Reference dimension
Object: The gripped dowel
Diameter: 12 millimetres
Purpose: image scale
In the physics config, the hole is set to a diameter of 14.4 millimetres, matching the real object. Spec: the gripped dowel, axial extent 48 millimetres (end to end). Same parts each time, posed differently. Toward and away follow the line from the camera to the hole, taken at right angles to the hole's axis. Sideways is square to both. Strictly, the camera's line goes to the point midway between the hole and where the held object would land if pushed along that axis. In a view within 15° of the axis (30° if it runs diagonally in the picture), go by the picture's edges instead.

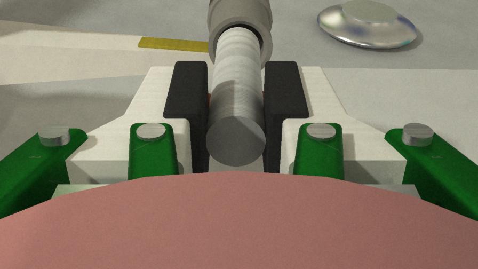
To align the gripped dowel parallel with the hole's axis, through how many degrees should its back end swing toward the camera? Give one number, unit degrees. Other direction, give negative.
1

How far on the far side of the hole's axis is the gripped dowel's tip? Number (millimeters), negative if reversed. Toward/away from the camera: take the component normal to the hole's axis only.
-4

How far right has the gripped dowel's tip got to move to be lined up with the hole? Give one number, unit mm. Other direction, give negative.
1
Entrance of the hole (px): [240, 47]
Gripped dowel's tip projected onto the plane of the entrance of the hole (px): [238, 34]
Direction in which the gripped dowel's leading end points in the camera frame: [0.01, -0.53, 0.85]

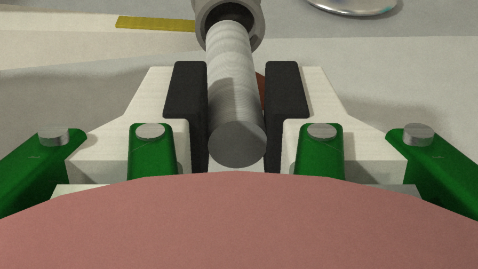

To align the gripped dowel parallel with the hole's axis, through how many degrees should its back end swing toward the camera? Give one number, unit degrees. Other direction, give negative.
1

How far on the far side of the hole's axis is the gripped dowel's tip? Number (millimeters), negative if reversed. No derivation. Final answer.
3

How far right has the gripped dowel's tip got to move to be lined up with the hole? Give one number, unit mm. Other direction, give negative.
1
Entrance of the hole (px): [230, 28]
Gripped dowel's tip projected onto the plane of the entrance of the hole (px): [227, 37]
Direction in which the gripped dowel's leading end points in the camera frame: [-0.06, -0.58, 0.81]

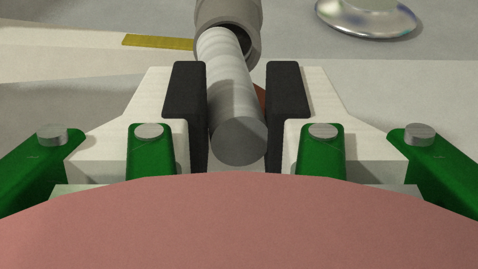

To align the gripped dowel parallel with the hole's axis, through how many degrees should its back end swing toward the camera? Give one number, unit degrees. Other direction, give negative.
-1

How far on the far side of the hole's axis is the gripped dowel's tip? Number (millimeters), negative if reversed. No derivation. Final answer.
-1

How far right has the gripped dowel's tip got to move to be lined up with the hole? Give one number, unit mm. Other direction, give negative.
3
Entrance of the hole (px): [227, 48]
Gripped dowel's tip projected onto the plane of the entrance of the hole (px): [218, 43]
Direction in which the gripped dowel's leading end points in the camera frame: [-0.13, -0.53, 0.84]

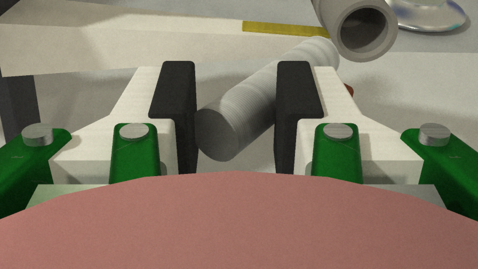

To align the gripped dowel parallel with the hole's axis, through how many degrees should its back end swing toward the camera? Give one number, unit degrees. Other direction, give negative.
-19

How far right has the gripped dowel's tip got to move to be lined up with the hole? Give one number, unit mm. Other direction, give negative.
14
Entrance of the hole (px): [365, 32]
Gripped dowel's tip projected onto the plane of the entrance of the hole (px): [311, 33]
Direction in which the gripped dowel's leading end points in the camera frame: [0.56, -0.43, 0.71]

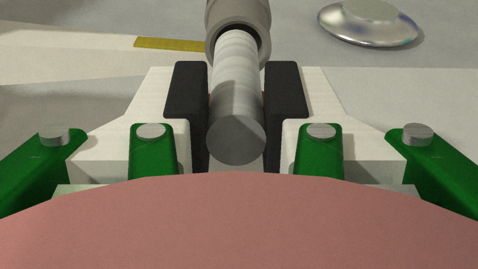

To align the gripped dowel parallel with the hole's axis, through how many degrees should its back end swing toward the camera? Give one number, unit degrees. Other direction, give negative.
0

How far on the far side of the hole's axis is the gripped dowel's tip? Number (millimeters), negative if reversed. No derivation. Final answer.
-2

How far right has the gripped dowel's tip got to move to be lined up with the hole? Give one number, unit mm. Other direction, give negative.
1
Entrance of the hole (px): [238, 48]
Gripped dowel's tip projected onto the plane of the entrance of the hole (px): [236, 42]
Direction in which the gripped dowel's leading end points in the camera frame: [0.00, -0.51, 0.86]

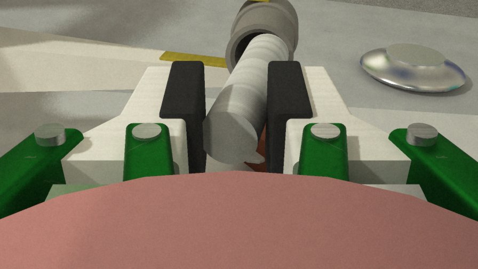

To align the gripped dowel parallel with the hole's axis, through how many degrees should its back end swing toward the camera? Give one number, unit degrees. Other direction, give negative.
6

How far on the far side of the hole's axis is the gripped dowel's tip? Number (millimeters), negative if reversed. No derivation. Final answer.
-2

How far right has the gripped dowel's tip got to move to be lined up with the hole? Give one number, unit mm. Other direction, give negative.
-2
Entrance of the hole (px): [259, 57]
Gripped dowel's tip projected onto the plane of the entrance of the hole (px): [267, 51]
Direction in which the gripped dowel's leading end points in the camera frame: [0.22, -0.48, 0.85]

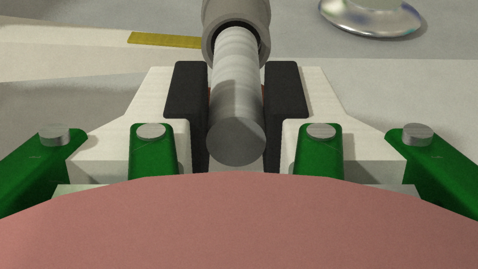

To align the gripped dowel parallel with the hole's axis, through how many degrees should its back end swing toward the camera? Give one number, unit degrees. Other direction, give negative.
0

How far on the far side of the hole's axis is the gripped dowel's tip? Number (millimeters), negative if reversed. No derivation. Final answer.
0

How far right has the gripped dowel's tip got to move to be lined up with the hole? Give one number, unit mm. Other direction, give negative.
0
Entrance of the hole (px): [236, 46]
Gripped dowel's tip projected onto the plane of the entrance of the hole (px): [236, 46]
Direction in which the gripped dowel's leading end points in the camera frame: [0.00, -0.53, 0.84]

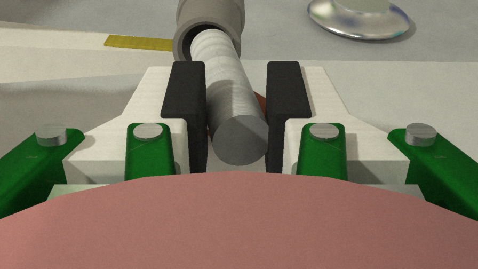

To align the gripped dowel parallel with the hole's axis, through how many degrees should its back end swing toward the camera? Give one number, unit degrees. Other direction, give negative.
-2

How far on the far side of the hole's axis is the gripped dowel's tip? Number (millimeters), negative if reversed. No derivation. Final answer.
-1

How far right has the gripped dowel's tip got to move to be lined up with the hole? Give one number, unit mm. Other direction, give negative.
-1
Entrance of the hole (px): [206, 49]
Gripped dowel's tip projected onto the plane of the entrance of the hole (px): [212, 46]
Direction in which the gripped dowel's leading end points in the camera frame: [-0.17, -0.51, 0.84]
